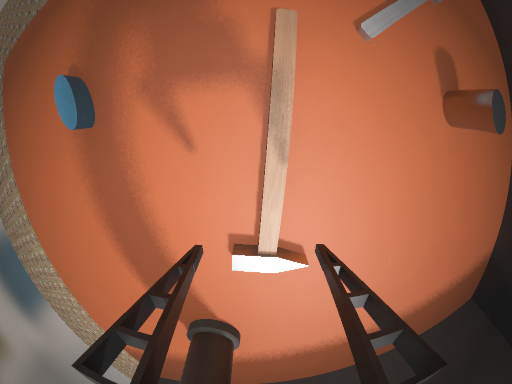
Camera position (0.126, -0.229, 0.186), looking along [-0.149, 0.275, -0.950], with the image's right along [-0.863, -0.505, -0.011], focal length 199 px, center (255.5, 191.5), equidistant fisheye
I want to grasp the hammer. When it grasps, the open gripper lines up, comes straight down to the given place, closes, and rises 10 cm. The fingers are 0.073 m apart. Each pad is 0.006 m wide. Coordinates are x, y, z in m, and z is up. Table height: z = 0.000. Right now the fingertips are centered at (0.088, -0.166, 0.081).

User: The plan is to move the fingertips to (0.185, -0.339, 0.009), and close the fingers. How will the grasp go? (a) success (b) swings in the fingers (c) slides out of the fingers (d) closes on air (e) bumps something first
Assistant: d

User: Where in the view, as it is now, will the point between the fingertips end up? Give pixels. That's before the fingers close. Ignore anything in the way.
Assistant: (263, 6)

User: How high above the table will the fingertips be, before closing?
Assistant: 0.009 m

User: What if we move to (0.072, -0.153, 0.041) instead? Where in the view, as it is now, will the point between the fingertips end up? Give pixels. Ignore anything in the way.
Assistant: (268, 241)

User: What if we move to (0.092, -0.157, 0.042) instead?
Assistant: (250, 228)

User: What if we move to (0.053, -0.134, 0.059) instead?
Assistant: (275, 277)

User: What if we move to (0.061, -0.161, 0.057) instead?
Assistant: (285, 251)
